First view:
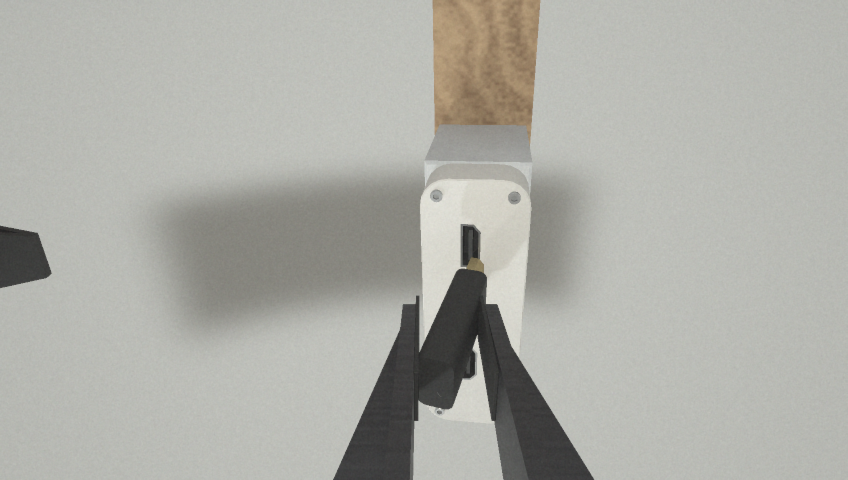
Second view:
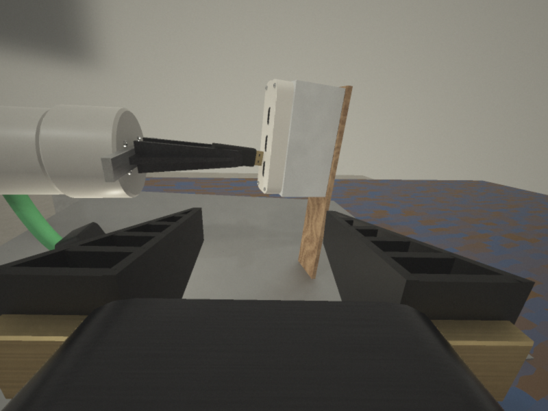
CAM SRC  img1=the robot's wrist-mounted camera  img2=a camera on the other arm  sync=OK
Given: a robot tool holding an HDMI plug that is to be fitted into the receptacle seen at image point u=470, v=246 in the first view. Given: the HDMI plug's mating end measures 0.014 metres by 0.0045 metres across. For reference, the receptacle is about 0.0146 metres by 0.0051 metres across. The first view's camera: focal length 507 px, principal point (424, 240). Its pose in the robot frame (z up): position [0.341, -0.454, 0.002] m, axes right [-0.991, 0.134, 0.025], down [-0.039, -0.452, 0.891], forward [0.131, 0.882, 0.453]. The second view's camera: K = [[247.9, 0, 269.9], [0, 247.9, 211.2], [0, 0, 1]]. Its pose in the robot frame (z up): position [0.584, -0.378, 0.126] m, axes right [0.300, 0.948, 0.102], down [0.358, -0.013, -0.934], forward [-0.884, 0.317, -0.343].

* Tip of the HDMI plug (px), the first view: (477, 275)
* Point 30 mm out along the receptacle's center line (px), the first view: (464, 296)
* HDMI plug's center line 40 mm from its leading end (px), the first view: (444, 358)
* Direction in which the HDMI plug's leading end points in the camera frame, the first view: [0.30, -0.50, 0.81]
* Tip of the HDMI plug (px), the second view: (261, 158)
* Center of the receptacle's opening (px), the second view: (263, 168)
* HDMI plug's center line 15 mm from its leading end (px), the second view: (248, 156)
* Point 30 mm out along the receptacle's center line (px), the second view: (233, 167)
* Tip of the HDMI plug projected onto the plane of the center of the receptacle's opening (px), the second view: (263, 158)
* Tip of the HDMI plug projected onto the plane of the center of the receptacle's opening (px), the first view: (477, 272)
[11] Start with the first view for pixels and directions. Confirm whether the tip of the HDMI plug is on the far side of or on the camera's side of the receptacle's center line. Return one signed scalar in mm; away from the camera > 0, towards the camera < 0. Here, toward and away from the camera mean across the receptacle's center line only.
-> 10
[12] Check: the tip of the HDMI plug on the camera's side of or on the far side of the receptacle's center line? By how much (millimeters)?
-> Far side, 10 mm
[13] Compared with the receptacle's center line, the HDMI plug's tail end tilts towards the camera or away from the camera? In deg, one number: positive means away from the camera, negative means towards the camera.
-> 5
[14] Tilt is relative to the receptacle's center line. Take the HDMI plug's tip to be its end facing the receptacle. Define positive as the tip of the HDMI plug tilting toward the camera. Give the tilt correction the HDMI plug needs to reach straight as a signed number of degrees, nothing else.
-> -5
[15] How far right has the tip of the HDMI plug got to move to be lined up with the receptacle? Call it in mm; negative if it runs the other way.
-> -3
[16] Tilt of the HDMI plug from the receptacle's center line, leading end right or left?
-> Right
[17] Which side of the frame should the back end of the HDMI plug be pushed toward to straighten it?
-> Right
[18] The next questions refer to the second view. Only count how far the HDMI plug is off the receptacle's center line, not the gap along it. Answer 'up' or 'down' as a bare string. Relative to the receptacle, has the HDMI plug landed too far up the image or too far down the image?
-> up
